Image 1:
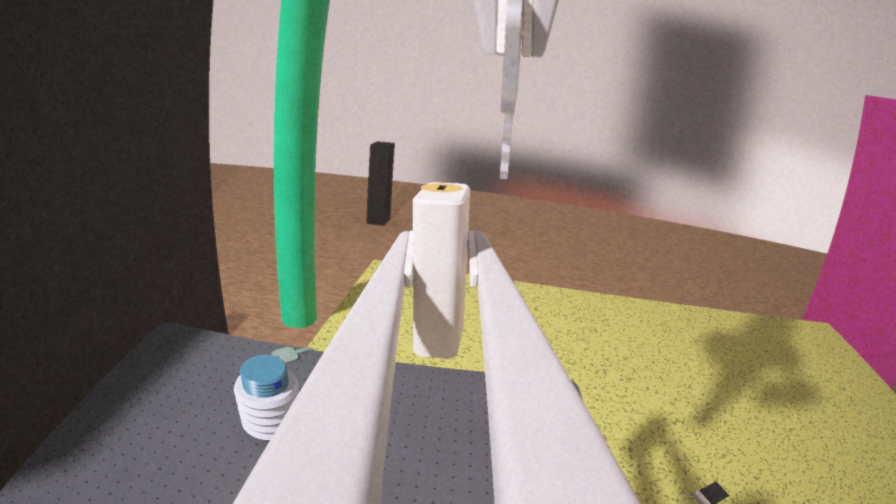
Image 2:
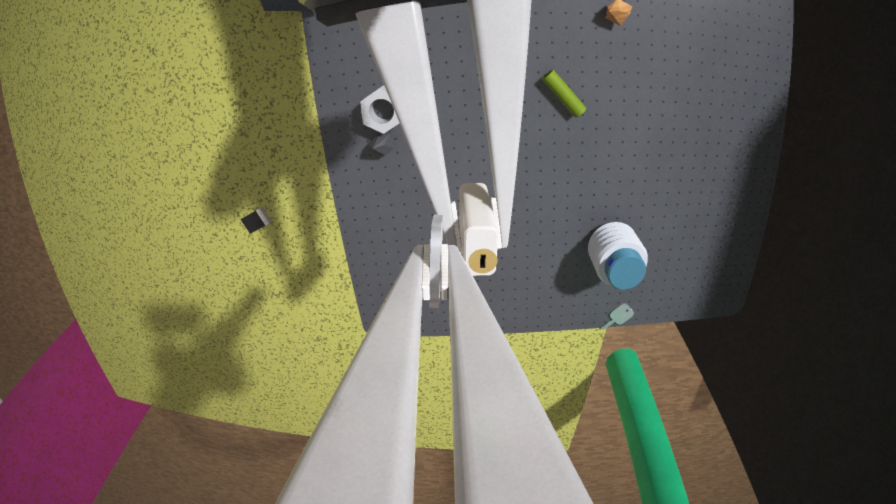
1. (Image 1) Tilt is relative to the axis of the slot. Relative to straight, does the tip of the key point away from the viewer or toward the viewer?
away
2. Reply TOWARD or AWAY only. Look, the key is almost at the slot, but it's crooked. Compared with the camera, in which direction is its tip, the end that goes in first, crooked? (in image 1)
AWAY
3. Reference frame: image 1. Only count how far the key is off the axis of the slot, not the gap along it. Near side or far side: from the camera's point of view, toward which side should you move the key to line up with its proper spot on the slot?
Far side
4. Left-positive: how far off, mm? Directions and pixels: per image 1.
-16.8 mm
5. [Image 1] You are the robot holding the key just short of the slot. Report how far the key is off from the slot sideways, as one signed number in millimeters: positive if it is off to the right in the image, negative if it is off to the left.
+16.8 mm
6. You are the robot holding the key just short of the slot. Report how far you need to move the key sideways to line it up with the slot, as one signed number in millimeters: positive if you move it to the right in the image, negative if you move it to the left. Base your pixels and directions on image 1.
-16.8 mm
